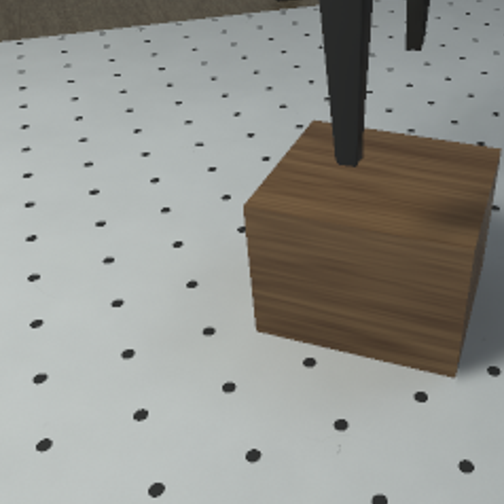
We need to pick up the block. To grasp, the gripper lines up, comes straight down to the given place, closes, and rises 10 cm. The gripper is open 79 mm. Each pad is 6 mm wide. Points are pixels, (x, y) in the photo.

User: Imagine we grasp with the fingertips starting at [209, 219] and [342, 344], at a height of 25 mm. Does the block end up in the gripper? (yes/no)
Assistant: no
